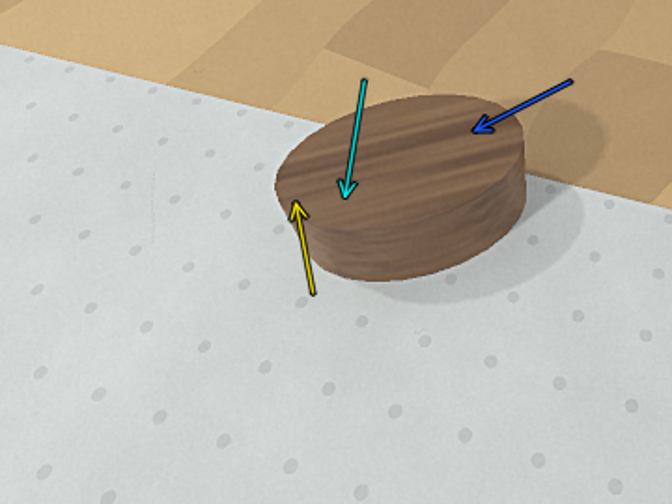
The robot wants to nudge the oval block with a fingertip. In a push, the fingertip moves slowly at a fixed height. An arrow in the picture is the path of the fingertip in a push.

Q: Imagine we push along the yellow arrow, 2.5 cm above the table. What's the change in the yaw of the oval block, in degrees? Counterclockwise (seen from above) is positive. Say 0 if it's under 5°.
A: -27
